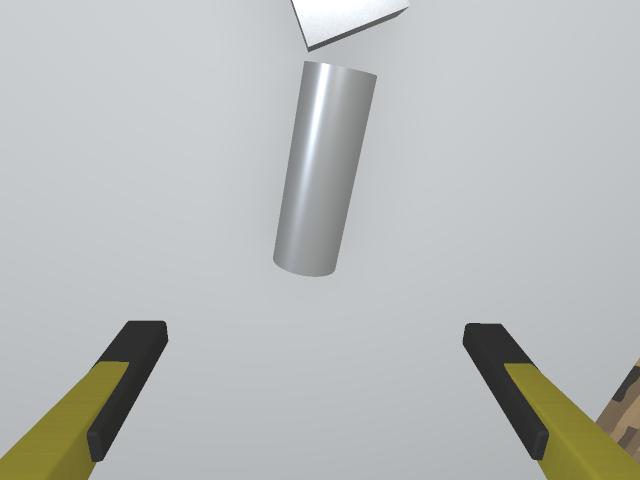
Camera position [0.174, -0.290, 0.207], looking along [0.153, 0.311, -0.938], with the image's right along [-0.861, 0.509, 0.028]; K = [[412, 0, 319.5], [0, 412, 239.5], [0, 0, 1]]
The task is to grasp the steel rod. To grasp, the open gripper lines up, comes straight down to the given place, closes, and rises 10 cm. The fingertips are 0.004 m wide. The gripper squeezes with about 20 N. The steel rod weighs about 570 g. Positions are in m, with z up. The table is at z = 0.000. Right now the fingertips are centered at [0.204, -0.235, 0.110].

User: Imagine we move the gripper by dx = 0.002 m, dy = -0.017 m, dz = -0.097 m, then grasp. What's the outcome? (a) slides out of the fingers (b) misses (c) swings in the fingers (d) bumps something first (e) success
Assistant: e

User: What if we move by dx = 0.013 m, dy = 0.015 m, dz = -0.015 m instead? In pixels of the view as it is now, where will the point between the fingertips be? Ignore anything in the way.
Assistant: [305, 356]

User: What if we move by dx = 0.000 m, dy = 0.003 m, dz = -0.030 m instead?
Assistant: [319, 289]
